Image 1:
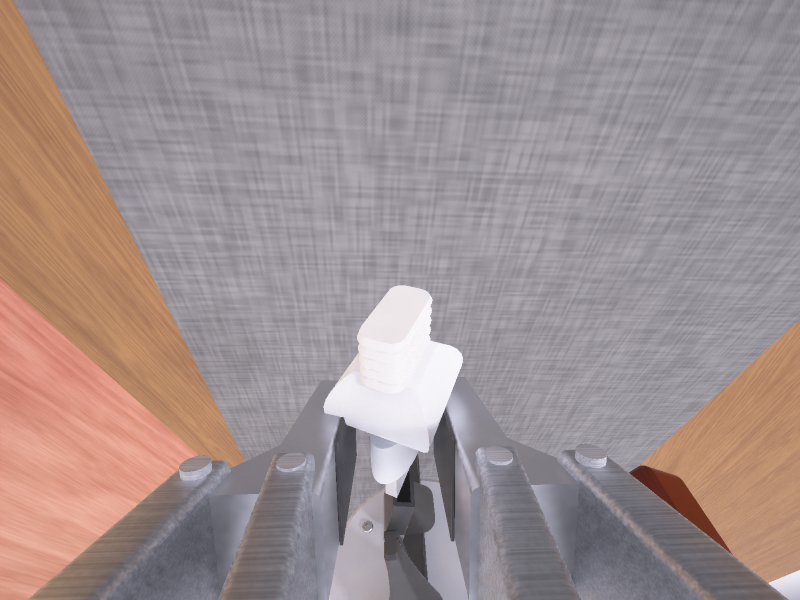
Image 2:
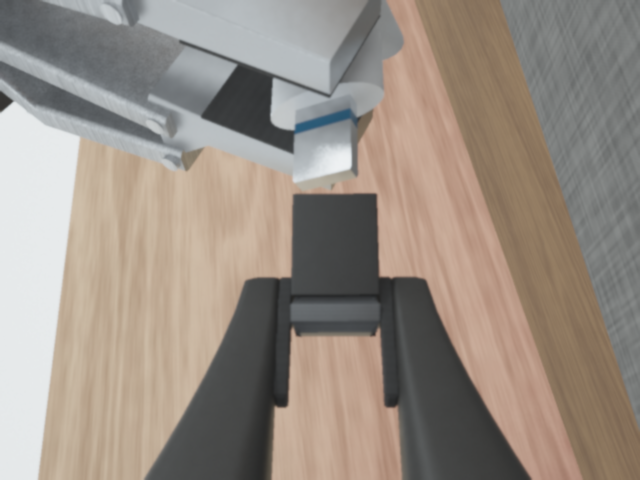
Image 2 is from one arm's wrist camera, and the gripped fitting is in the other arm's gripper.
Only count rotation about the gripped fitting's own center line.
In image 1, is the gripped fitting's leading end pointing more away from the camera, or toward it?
Away
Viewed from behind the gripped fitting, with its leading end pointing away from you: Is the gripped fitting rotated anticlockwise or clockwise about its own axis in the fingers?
Clockwise
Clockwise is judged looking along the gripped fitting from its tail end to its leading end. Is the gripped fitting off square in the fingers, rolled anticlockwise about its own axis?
No
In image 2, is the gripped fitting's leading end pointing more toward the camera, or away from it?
Toward
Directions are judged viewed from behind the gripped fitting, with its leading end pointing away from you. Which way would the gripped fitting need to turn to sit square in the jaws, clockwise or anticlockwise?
Anticlockwise
